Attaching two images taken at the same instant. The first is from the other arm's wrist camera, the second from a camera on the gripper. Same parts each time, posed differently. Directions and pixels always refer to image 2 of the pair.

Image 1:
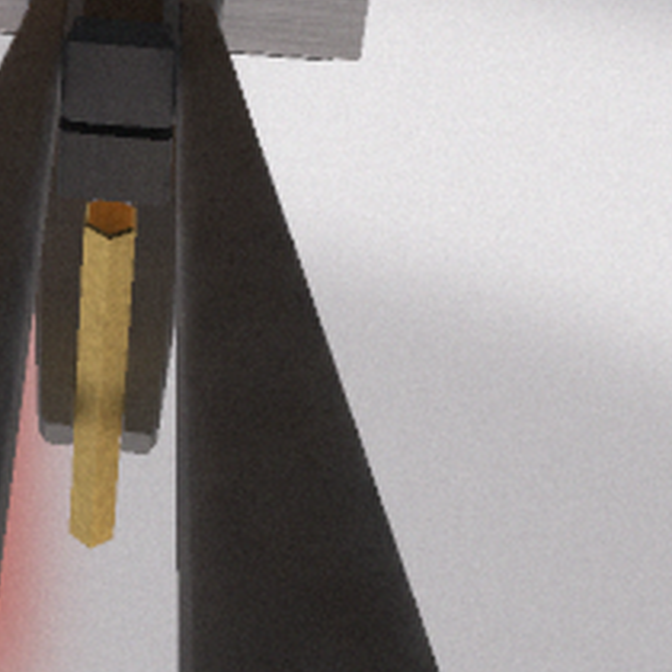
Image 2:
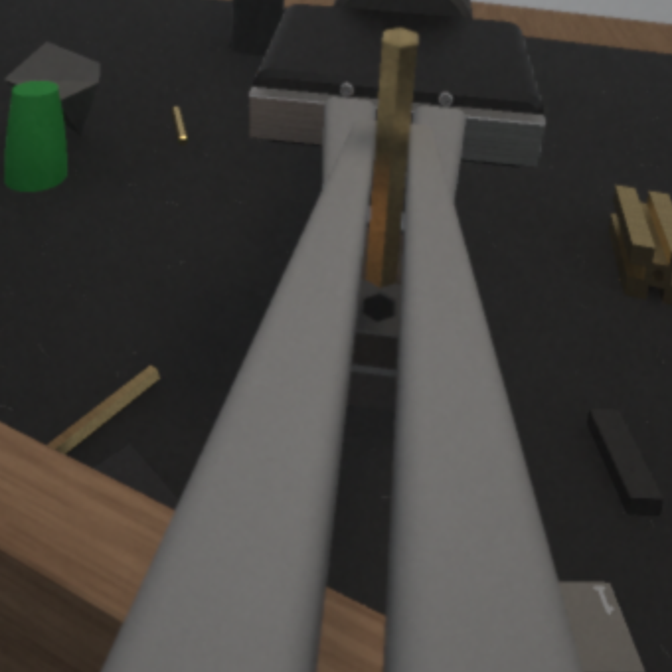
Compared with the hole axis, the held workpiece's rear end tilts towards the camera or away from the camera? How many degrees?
0.0°
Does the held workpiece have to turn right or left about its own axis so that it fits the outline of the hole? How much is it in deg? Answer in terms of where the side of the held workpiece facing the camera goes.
0.0°
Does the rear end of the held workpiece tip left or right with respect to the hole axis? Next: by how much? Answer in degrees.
0.0°
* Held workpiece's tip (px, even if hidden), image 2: [381, 276]

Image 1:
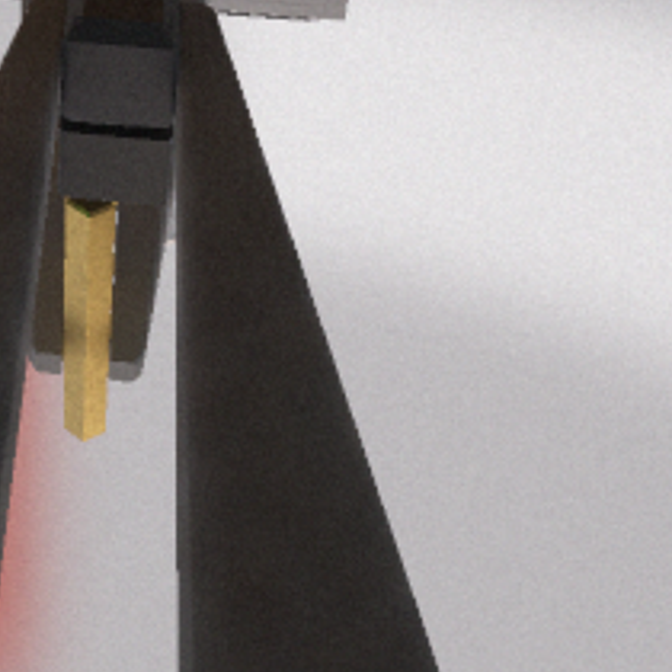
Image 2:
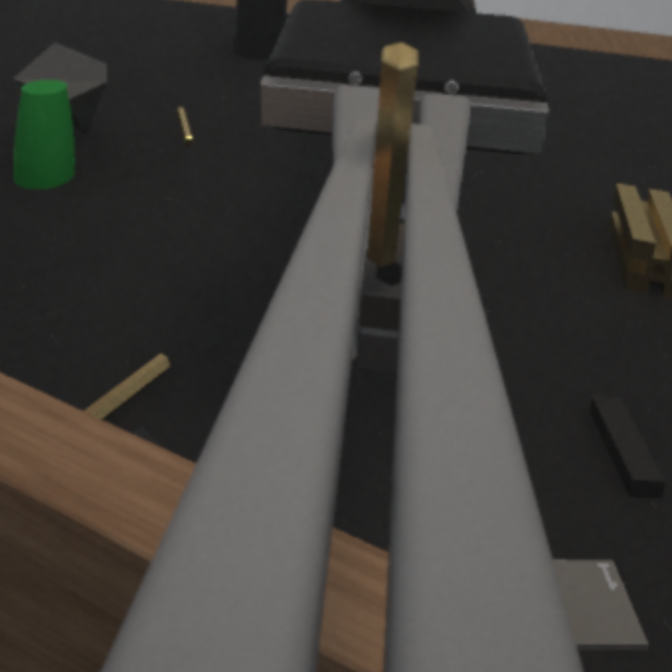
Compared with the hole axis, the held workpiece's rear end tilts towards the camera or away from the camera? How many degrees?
Towards, 12.2°
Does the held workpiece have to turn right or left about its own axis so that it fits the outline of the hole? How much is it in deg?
Left, 0.2°
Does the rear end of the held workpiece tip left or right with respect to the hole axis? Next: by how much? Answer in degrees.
Right, 0.7°
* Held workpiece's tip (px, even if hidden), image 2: [381, 253]

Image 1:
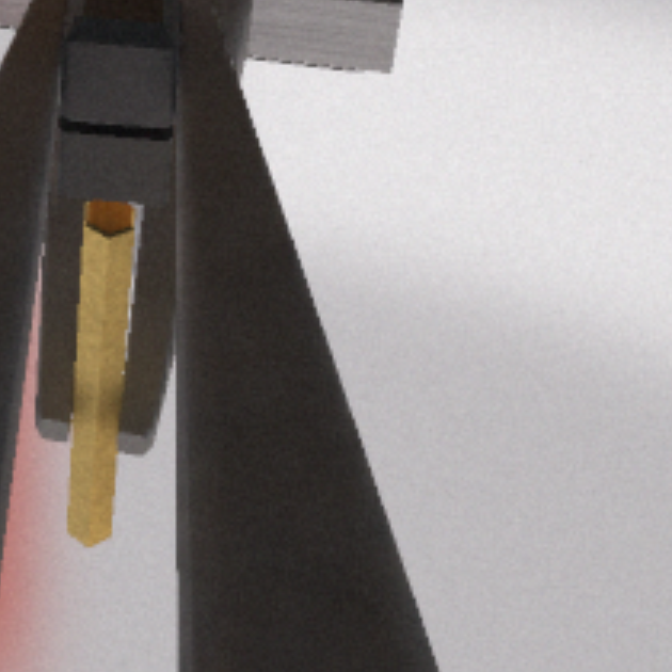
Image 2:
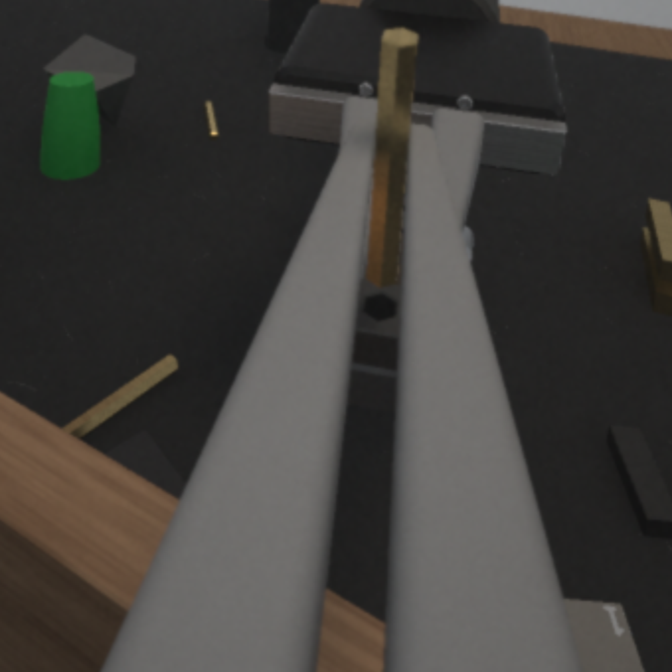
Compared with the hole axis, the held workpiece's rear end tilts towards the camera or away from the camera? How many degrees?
0.0°
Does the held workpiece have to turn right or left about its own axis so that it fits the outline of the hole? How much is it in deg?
0.0°
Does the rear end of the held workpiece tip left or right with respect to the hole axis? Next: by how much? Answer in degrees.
Left, 0.2°
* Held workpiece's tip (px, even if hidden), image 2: [382, 276]

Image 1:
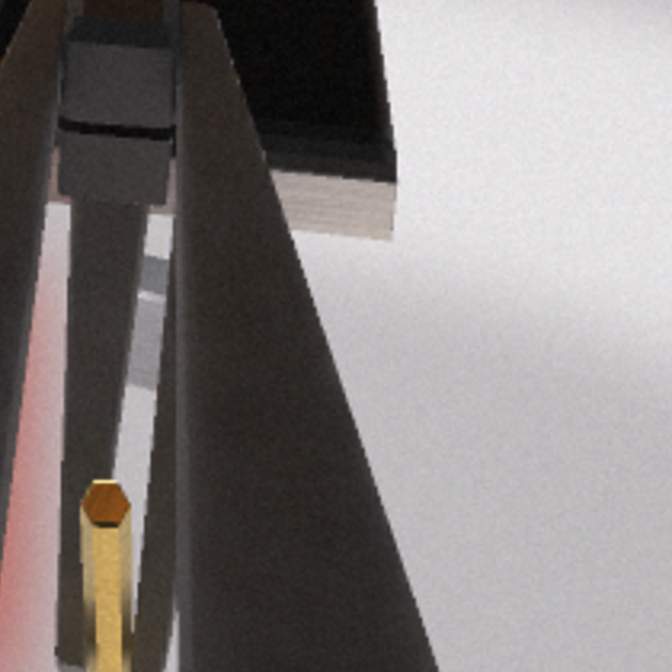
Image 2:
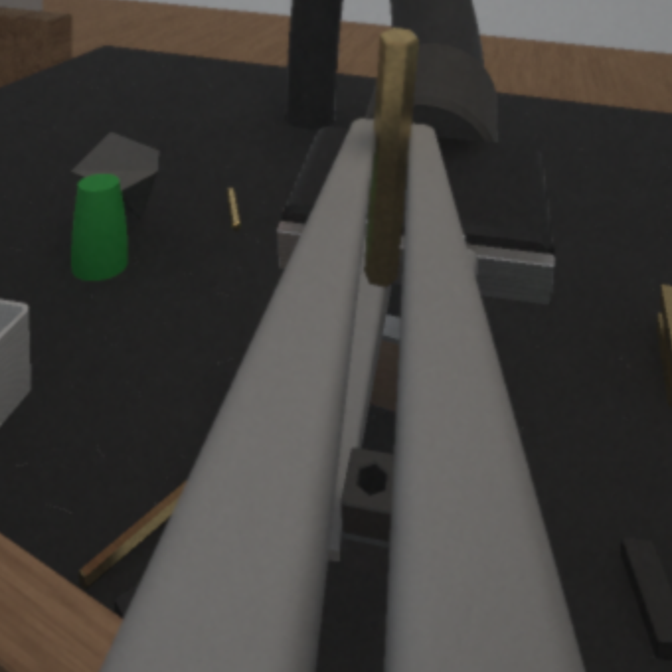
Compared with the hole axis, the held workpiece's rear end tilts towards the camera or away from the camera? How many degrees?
Towards, 2.7°
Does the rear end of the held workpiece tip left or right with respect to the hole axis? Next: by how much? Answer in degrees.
Right, 3.2°
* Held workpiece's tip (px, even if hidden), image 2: [380, 276]
